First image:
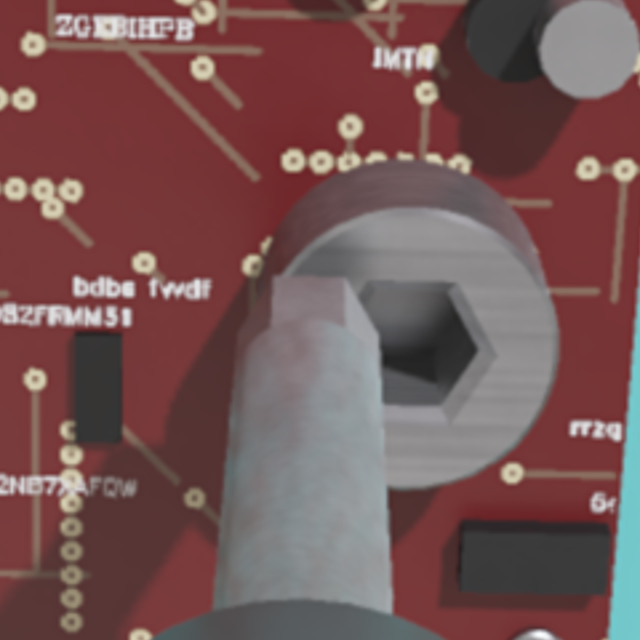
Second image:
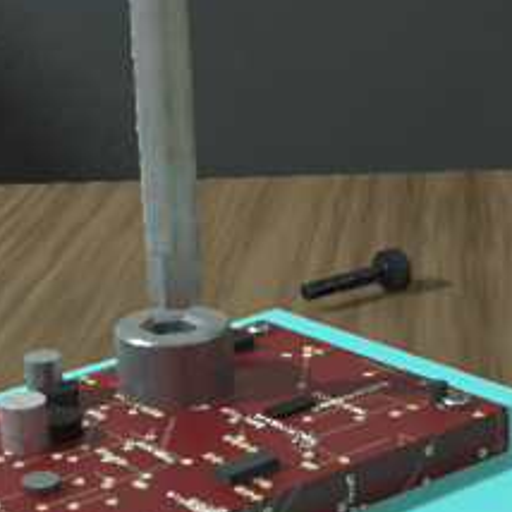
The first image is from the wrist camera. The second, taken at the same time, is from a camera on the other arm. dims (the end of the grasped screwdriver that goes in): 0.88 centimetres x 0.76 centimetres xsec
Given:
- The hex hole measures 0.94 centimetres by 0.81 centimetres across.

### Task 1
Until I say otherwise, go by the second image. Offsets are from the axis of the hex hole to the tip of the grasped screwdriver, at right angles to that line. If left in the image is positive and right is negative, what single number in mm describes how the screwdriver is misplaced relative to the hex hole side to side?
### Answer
-1.0 mm
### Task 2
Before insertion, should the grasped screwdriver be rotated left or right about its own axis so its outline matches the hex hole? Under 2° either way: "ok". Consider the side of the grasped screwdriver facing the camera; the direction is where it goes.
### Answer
ok
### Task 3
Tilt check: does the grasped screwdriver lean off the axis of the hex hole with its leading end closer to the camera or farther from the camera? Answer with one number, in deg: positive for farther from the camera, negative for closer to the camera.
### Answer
1
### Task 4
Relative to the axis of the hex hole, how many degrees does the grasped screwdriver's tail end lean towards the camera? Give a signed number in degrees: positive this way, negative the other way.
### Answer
1
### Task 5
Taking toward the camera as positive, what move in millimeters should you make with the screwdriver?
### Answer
-7.7 mm
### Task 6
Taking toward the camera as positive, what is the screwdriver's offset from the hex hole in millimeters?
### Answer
7.7 mm
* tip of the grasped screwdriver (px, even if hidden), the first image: [308, 331]
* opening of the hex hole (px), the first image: [409, 354]
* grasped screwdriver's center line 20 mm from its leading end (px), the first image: [305, 453]
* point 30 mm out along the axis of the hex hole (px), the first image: [438, 544]
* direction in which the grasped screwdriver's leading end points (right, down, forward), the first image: [0.01, -0.39, 0.92]
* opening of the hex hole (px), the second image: [171, 323]
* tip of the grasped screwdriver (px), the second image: [176, 303]
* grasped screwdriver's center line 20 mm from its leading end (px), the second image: [169, 186]
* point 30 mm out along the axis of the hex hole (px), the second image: [159, 152]
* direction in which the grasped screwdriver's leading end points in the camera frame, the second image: [0.10, 0.96, 0.26]
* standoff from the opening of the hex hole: 6.2 mm
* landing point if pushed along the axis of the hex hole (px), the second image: [178, 338]
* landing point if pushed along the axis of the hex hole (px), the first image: [306, 298]
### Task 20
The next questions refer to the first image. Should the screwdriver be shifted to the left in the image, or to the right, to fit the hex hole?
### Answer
It should be shifted to the right.
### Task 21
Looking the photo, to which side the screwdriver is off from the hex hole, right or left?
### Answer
Left
